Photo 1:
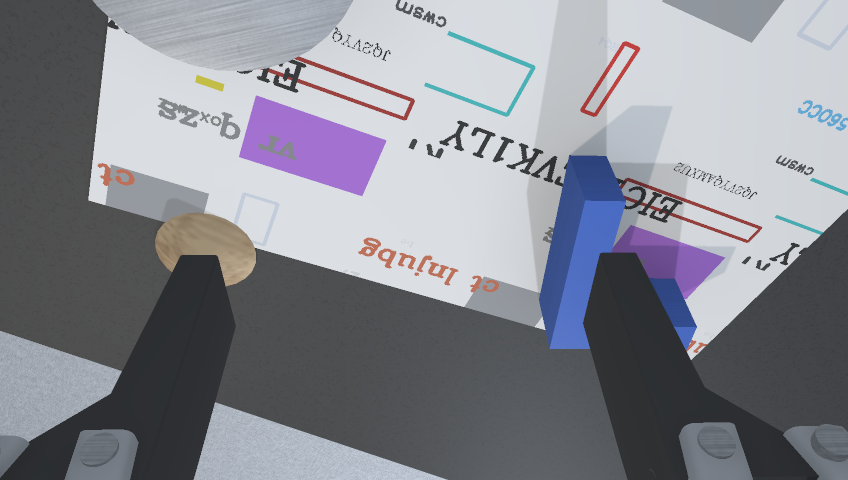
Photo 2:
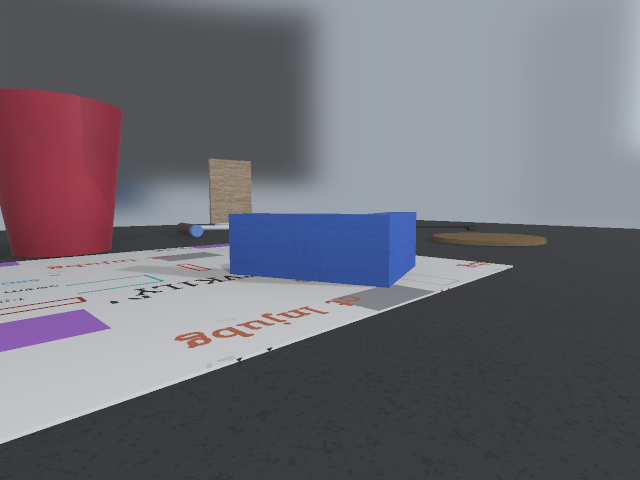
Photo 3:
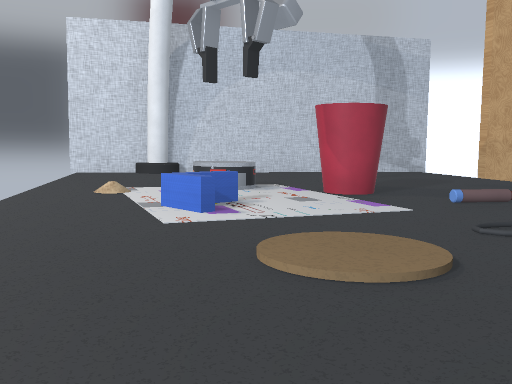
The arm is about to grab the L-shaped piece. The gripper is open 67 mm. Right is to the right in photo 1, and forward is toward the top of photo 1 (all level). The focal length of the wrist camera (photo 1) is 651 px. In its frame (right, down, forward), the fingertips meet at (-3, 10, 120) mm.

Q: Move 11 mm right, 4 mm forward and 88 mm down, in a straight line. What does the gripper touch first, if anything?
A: Nothing

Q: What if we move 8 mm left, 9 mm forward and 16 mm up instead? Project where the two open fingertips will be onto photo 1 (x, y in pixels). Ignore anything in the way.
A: (141, 325) and (570, 322)
